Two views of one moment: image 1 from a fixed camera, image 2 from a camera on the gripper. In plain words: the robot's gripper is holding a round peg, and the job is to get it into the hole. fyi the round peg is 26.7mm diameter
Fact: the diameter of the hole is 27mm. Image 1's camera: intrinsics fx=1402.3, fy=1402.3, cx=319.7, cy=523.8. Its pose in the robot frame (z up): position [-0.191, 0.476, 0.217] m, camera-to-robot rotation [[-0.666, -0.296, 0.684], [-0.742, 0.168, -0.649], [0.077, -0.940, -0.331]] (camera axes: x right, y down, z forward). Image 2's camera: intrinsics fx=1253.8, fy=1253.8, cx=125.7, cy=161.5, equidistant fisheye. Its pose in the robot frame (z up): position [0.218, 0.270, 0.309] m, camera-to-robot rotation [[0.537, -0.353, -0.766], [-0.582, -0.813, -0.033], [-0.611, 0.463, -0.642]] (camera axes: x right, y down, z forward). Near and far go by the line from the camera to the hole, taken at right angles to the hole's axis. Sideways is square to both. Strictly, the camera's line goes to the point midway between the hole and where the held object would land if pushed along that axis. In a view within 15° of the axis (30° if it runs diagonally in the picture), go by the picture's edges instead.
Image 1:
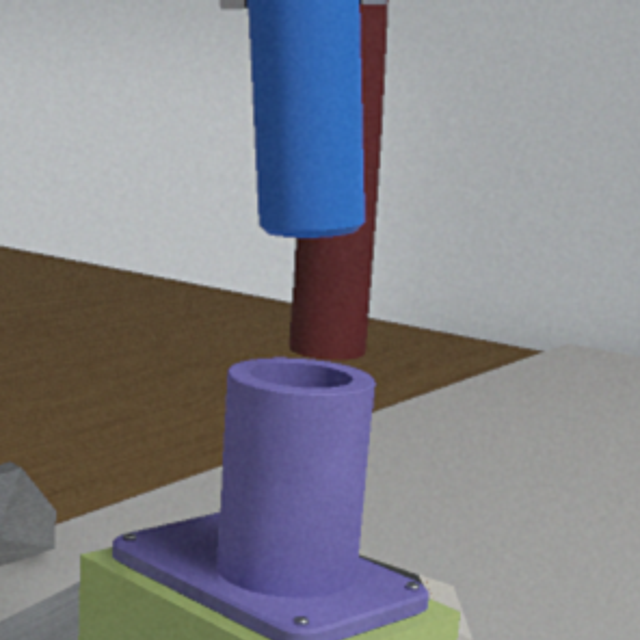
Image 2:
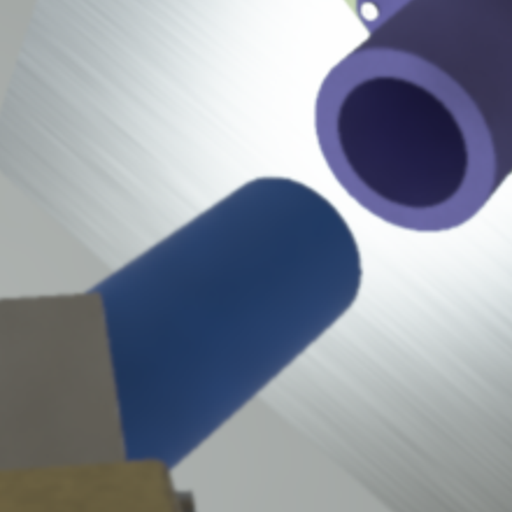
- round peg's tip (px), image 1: (311, 231)
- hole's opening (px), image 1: (301, 375)
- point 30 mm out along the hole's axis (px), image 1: (310, 259)
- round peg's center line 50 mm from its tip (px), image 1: (304, 20)
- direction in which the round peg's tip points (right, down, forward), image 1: [0.03, 0.94, 0.33]
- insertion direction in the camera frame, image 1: [-0.08, 0.94, 0.33]
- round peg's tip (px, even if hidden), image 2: (296, 246)
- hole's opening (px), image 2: (401, 143)
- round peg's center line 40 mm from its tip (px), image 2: (147, 364)
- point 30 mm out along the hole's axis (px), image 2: (318, 225)
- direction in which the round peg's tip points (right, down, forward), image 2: [0.62, -0.37, 0.70]
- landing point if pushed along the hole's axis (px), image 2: (401, 143)
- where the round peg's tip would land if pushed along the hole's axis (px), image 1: (301, 375)
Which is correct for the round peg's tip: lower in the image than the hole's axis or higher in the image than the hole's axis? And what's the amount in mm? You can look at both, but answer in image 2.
0 mm
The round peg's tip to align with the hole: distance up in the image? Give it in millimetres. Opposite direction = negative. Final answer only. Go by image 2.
0
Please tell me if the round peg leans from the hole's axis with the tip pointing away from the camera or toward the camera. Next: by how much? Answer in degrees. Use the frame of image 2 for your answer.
away, 5.2°
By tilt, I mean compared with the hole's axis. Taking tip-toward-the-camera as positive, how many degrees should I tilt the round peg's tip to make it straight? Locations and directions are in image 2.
5.2 degrees
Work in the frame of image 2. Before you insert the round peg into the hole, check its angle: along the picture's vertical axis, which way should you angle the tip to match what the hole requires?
Up
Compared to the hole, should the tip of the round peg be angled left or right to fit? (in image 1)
Left.
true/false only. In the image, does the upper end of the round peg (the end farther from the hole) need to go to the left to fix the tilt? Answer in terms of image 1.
false
